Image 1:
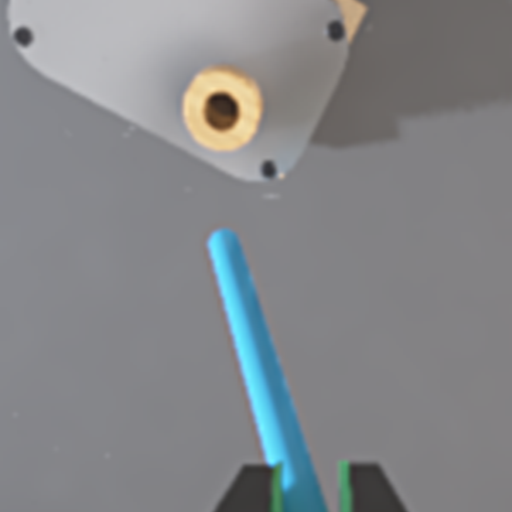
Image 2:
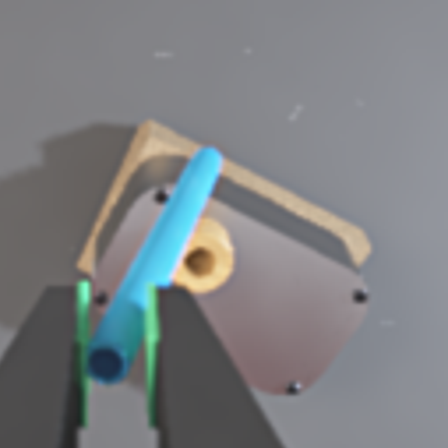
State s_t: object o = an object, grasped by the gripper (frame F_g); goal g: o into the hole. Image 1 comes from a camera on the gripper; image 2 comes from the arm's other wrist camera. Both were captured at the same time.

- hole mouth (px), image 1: (221, 111)
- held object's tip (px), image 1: (225, 243)
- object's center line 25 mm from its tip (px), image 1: (238, 287)
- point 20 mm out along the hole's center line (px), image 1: (214, 128)
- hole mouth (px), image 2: (199, 262)
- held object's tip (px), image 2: (206, 161)
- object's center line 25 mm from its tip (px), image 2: (193, 187)
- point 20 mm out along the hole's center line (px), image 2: (204, 297)
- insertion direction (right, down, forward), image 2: [0.01, -0.52, 0.85]
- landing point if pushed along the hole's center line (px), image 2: (205, 156)
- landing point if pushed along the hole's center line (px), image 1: (226, 239)

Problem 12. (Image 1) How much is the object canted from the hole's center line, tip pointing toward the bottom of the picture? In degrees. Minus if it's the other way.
-6

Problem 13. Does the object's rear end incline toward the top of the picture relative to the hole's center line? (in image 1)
no

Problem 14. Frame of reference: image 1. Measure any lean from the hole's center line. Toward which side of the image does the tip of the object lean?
Left

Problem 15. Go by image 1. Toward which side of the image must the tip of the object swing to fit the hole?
Right

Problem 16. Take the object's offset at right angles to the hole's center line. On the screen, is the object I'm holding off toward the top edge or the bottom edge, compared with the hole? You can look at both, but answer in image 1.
bottom

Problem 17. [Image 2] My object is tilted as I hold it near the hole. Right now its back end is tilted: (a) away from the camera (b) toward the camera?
b

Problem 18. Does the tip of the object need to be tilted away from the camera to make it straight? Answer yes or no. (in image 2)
no

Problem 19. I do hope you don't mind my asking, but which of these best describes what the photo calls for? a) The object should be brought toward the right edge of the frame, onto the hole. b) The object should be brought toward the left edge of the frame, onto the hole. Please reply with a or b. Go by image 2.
b

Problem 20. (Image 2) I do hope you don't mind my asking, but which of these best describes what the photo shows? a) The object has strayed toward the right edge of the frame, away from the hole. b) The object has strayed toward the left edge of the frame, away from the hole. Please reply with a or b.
a
